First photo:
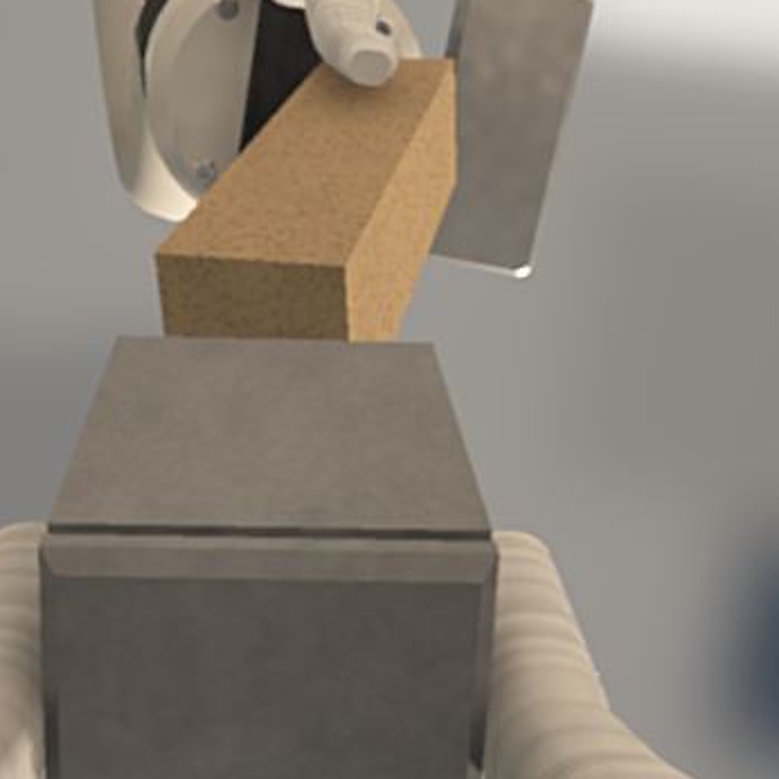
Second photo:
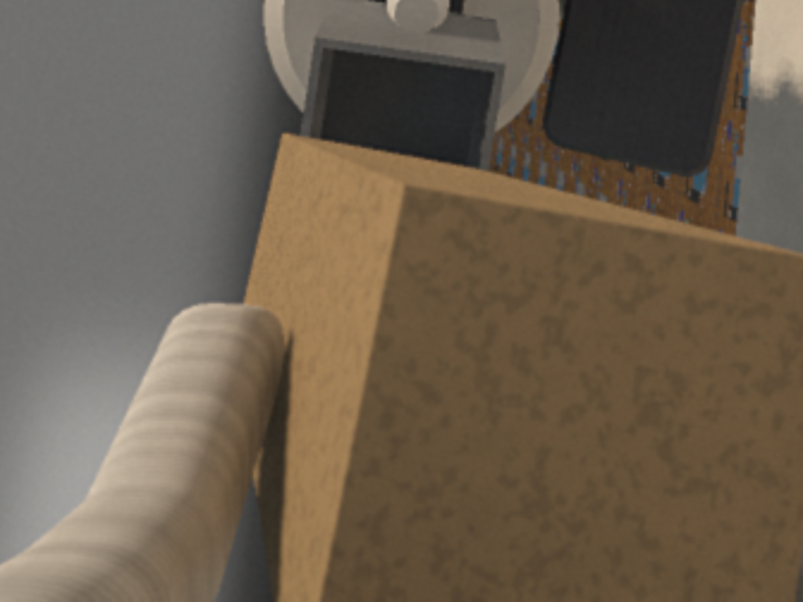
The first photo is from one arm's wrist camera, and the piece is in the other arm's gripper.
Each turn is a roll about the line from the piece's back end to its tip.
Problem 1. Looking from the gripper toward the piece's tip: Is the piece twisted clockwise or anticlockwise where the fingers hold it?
Clockwise

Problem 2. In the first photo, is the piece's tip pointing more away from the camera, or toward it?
Toward

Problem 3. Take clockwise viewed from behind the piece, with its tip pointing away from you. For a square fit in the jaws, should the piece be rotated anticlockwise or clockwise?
Anticlockwise
